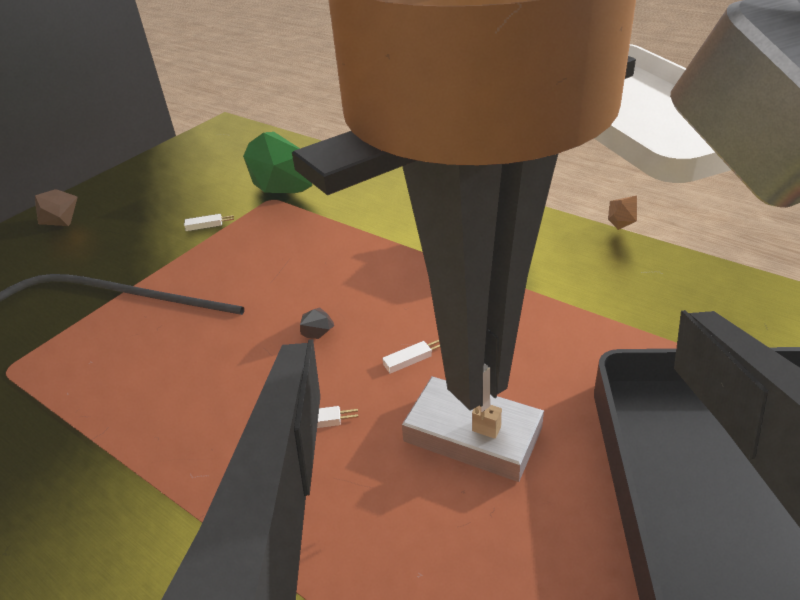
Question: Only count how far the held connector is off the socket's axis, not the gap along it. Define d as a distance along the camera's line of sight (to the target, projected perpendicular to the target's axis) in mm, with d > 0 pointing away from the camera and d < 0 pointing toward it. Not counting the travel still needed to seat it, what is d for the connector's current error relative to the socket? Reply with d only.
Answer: -9.7

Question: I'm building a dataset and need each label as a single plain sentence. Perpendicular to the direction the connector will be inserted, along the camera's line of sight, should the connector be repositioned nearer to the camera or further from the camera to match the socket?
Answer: It should be repositioned further from the camera.

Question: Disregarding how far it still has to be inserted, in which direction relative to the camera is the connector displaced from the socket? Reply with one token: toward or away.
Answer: toward

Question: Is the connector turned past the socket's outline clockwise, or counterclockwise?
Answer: clockwise

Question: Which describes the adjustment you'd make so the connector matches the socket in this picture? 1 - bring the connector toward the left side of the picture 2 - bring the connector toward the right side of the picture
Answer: 2
